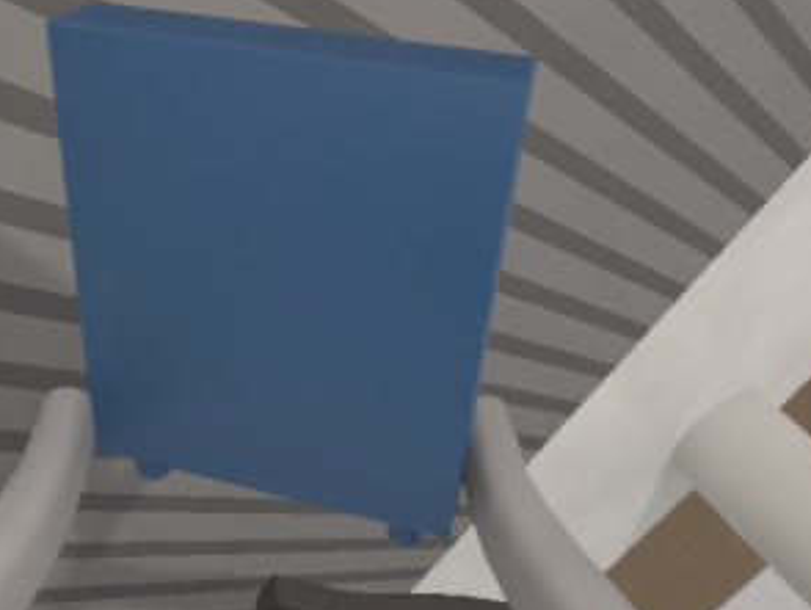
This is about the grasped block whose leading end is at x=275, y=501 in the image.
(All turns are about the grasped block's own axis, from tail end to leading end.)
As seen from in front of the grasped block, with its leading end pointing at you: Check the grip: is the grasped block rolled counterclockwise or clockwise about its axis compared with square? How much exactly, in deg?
19° counterclockwise
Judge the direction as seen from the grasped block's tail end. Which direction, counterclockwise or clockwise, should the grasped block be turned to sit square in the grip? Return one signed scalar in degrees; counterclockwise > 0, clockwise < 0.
19
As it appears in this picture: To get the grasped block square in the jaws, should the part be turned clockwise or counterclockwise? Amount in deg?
19° counterclockwise
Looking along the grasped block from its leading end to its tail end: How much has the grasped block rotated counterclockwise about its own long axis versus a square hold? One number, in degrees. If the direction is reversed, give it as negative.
19
